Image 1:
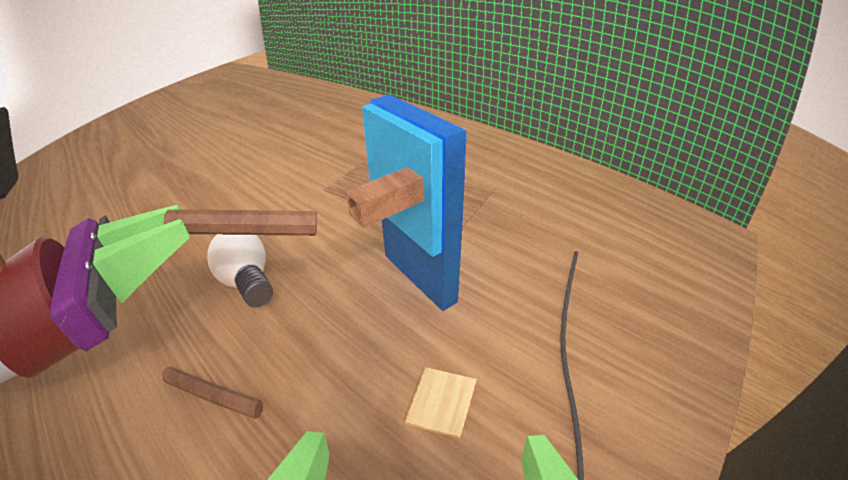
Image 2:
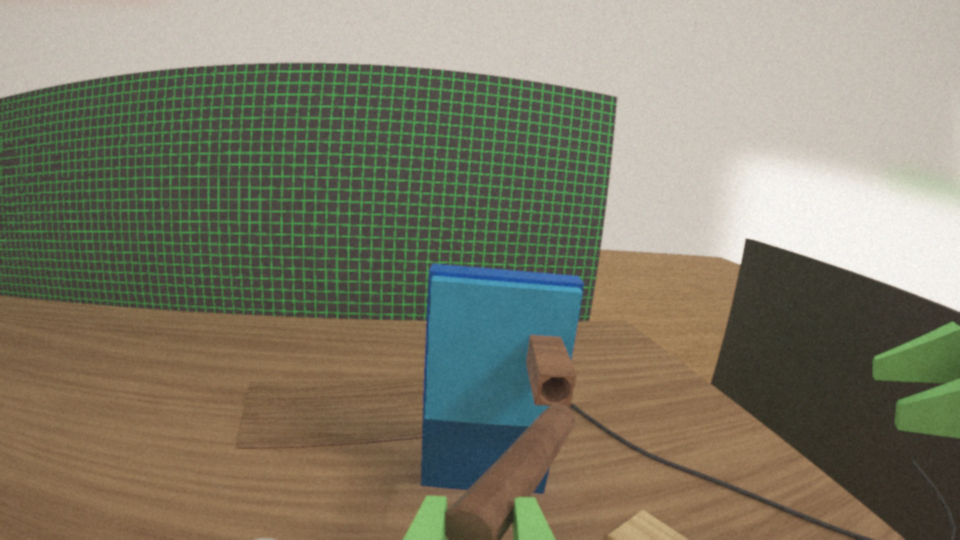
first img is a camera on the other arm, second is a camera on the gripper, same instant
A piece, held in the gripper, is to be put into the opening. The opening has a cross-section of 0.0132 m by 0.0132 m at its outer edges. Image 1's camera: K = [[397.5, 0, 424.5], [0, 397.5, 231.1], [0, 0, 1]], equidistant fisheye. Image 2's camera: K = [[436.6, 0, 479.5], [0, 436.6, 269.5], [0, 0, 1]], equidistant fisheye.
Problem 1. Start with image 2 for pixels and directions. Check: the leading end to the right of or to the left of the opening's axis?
Left
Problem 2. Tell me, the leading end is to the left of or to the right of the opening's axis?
Left
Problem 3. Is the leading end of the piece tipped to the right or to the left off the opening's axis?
Right
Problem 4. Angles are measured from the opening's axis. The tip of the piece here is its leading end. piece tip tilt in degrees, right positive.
17
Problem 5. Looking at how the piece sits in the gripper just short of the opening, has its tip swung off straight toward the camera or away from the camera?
Its tip has swung 21° away from the camera.
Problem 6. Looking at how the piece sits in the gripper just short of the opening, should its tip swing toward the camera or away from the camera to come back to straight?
Its tip should swing 21° toward the camera.
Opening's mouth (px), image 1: [354, 209]
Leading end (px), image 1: [316, 223]
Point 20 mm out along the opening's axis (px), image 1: [323, 223]
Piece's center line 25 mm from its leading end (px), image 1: [272, 222]
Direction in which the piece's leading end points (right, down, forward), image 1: [0.95, 0.01, 0.30]
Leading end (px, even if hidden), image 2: [558, 418]
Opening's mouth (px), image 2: [555, 390]
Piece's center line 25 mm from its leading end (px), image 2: [543, 440]
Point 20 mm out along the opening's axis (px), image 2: [562, 414]
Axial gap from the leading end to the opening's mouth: 23.5 mm
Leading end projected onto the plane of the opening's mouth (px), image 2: [550, 390]
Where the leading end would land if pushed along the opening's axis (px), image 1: [352, 208]
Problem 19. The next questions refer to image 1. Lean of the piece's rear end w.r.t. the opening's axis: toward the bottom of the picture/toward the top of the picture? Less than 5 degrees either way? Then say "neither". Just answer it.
Up
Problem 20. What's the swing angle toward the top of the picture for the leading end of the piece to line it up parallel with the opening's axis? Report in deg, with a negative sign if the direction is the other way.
24
